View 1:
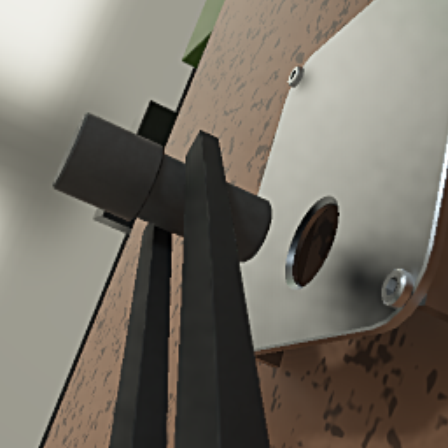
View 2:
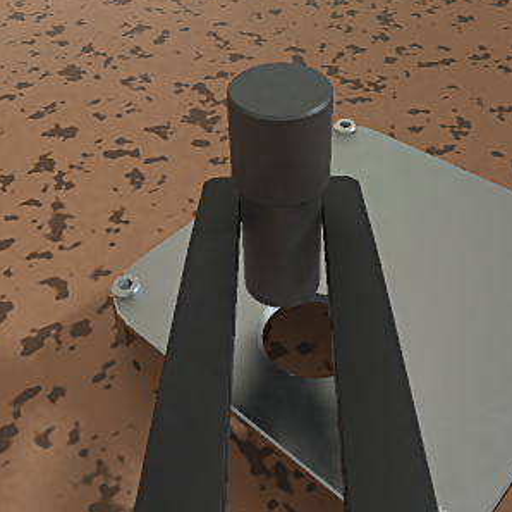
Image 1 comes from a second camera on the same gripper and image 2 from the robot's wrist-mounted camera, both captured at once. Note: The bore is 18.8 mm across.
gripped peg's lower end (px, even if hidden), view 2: [282, 281]
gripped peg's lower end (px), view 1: [257, 232]
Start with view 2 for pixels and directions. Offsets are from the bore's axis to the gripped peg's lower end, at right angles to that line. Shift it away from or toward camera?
Toward
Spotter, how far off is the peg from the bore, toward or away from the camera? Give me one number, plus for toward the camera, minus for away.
-4.4 mm
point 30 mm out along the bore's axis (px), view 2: [312, 217]
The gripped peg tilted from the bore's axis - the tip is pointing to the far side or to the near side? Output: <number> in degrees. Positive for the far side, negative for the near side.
0.0
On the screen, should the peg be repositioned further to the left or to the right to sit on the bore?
It should be repositioned further to the right.
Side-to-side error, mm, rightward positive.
-5.5 mm
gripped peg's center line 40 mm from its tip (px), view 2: [279, 108]
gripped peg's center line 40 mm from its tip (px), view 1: [86, 157]
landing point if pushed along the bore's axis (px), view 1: [295, 249]
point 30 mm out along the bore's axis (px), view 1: [183, 185]
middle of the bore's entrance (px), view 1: [310, 242]
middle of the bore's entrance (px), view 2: [310, 333]
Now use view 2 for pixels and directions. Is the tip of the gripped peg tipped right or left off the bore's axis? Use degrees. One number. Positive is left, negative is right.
0.0
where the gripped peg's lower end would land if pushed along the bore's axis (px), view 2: [282, 315]
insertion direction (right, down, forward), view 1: [0.89, 0.40, 0.21]
